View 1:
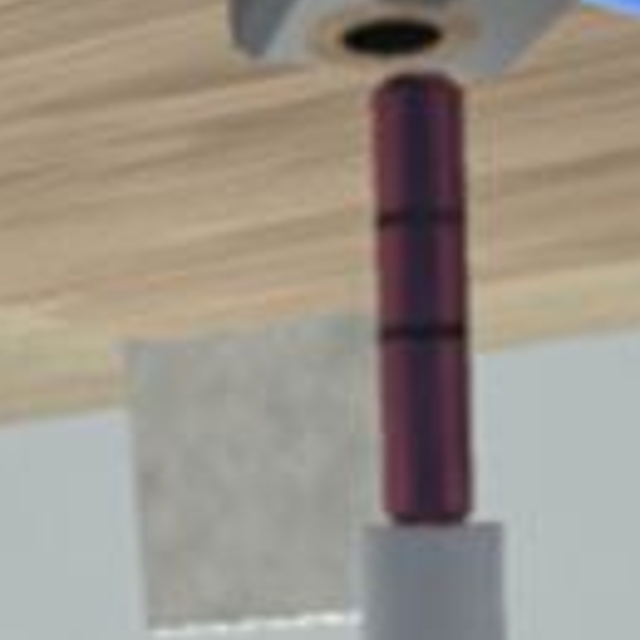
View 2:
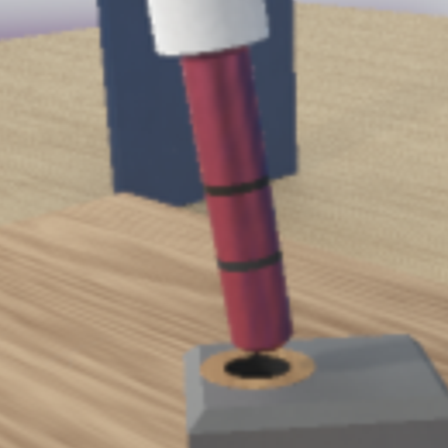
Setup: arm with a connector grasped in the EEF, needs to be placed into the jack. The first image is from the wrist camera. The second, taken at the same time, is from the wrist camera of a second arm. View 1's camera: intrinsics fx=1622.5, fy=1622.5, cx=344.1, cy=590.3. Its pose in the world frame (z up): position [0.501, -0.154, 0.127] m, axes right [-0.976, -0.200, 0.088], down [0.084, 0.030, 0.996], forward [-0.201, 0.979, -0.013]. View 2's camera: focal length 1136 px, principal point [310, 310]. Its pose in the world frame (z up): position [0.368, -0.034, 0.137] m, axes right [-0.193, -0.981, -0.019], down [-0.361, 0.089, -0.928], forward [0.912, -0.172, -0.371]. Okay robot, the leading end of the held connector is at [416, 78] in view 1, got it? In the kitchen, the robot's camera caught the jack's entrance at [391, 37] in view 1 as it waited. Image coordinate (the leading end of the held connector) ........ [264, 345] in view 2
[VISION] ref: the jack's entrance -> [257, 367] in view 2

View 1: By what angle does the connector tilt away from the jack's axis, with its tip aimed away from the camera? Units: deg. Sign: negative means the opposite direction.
-8
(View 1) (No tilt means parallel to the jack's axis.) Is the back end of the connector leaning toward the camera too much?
No
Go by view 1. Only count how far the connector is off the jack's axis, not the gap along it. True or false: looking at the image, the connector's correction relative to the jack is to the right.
False
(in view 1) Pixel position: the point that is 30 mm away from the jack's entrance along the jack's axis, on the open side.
[408, 481]
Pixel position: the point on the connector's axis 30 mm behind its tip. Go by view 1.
[429, 525]
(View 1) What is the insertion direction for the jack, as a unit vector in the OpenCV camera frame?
[-0.03, -1.00, 0.05]
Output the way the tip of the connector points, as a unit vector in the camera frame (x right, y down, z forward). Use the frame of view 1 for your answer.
[-0.03, -1.00, -0.09]
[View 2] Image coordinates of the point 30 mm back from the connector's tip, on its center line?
[213, 42]
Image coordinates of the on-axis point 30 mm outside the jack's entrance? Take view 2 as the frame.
[250, 68]
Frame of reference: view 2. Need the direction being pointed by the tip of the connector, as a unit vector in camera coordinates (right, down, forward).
[0.14, 0.92, 0.36]
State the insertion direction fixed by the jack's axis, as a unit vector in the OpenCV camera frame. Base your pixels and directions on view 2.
[0.01, 0.95, 0.31]
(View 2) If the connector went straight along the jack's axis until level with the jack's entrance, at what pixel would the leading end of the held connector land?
[264, 372]
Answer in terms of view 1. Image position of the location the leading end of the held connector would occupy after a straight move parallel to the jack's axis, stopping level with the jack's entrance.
[415, 35]
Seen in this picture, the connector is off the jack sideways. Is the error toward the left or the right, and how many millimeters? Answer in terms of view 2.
Toward the right, 0.7 mm
